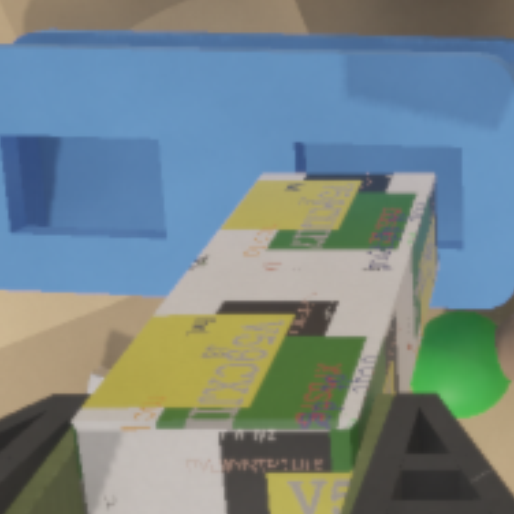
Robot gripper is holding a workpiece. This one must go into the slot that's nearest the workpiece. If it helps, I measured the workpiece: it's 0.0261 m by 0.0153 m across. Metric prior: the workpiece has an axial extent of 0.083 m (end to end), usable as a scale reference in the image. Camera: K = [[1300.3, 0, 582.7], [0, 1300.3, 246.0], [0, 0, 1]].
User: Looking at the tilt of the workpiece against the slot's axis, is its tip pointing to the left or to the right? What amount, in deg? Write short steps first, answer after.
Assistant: Tip at (352, 220)
50 mm back along its center line: (289, 352)
If it were straight, that would be at (232, 325)
The difference has a component of 53.4 px to the right
At about 8.28 px/mm, that's 53.4 / 8.28 = 6.4 mm
Its rear end leans asin(6.4 / 50) = 7° that way, so its tip points to the left
So: 7 deg left
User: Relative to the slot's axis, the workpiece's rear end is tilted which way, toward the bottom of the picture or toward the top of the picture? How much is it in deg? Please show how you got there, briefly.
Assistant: Tip at (352, 220)
50 mm back along its center line: (289, 352)
If it were straight, that would be at (232, 325)
The difference has a component of 26.9 px toward the bottom of the picture
At about 8.1 px/mm, that's 26.9 / 8.1 = 3.3 mm
Its rear end leans asin(3.3 / 50) = 4° that way, so its tip points toward the top of the picture
So: 4 deg down
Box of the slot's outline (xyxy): [294, 142, 463, 249]
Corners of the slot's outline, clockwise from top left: (294, 142), (461, 147), (463, 249), (299, 243)
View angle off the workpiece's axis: 20 deg
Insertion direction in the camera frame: [0.11, -0.26, 0.96]
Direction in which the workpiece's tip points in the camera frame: [-0.02, -0.33, 0.94]
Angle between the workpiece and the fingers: 0 deg
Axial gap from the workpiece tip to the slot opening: 14.7 mm
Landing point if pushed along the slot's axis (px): (377, 198)
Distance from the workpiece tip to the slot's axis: 0.5 mm
